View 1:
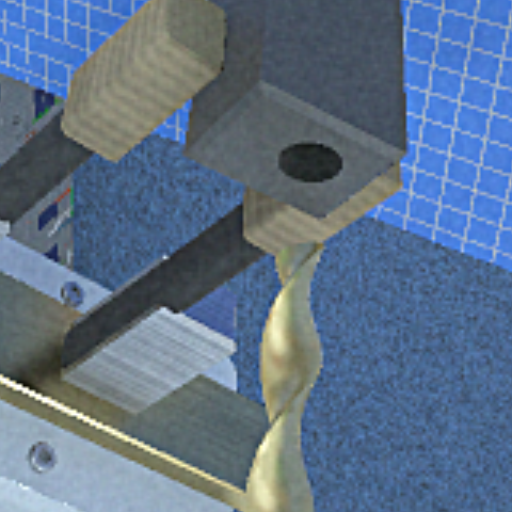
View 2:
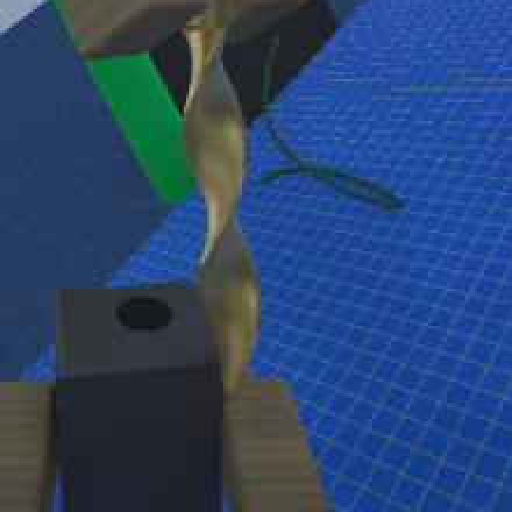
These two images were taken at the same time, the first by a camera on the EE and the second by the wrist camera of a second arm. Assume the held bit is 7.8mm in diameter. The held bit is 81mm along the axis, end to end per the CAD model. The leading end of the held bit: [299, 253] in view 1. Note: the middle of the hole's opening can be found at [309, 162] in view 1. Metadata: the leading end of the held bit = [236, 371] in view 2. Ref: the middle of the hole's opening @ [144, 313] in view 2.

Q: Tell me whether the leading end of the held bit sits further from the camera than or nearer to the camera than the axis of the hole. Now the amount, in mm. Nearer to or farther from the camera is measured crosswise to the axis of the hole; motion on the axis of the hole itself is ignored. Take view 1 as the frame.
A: 17.9 mm further
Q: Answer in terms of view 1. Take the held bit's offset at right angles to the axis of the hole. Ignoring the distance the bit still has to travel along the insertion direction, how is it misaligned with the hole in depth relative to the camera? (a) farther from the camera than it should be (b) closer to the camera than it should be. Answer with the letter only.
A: a
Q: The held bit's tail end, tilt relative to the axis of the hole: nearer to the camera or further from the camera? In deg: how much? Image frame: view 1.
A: 7° nearer
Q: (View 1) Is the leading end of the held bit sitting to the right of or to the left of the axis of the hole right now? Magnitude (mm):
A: 0.8 mm left
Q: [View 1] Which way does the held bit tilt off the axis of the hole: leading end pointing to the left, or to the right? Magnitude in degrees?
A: 1° right
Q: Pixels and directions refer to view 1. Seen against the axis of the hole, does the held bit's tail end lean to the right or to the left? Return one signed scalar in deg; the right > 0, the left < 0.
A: -1
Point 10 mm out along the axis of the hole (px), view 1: [306, 230]
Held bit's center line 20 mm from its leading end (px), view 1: [289, 383]
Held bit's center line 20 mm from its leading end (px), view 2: [221, 220]
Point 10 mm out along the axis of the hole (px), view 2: [144, 250]
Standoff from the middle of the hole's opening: 1.6 mm
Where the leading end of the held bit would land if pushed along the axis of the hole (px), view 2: [235, 382]
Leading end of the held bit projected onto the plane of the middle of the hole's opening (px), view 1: [300, 243]
